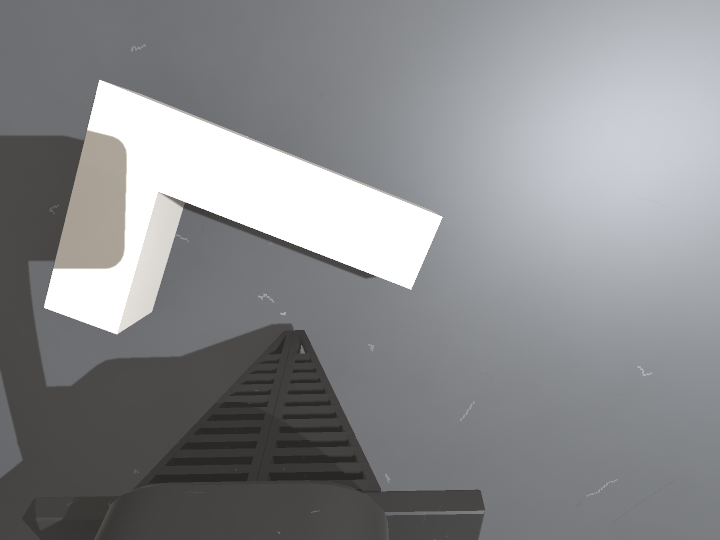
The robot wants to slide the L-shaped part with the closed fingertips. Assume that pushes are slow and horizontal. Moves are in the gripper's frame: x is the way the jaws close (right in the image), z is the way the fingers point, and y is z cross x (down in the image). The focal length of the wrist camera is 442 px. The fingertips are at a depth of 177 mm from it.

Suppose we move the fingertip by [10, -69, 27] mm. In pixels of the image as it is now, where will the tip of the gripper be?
[308, 141]

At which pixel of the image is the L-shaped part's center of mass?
[222, 206]

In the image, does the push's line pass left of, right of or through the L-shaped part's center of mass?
Right of it

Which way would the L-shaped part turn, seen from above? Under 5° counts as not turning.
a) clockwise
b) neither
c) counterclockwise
c

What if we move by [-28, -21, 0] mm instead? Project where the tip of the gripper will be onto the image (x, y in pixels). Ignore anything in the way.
[214, 294]
